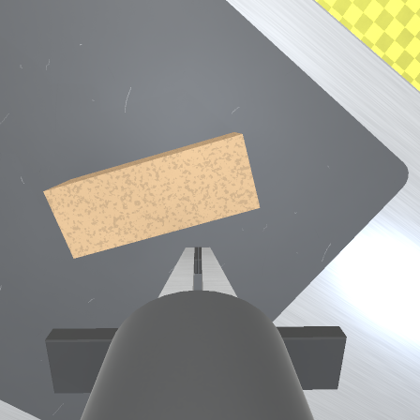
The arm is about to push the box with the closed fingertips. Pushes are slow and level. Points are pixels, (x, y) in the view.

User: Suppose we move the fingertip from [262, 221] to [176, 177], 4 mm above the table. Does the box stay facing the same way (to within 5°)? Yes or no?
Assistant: No

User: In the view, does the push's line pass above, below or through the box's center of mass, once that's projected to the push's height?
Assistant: Above it

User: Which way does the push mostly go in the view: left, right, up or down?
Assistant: left
